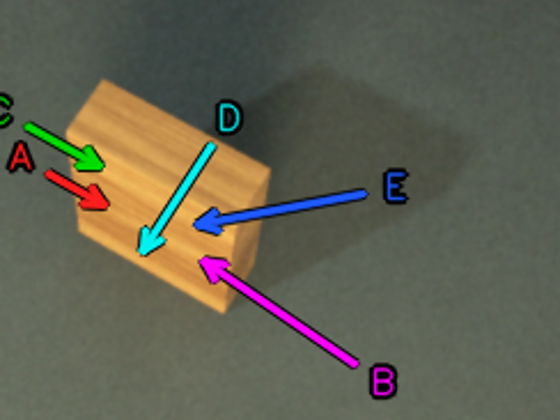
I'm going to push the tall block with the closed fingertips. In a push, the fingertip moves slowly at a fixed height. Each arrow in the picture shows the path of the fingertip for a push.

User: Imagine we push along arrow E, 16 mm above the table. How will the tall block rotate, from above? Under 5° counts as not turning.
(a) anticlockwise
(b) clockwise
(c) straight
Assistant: b
